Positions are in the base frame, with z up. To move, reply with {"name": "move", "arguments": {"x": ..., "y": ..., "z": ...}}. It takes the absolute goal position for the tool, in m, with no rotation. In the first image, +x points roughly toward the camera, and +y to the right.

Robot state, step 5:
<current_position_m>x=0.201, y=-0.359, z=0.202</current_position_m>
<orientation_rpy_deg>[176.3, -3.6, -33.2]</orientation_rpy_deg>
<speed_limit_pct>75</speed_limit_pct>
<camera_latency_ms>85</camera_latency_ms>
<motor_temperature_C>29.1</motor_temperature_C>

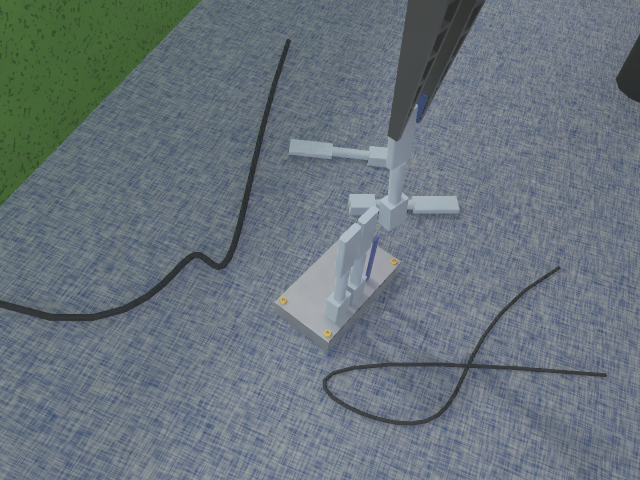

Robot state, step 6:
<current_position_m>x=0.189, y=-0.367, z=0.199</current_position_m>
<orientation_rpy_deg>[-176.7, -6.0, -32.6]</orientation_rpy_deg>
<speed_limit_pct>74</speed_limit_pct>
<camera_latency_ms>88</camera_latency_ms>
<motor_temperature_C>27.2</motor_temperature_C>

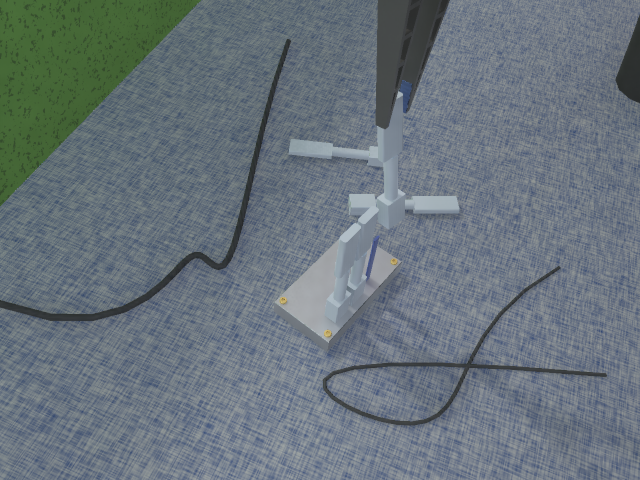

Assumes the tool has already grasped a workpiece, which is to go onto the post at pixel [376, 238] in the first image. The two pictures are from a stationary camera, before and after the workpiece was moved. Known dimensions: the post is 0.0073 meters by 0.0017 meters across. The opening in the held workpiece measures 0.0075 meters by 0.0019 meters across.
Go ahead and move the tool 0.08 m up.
{"name": "move", "arguments": {"x": 0.189, "y": -0.367, "z": 0.279}}
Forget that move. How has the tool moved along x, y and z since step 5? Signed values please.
x=-0.012, y=-0.008, z=-0.003
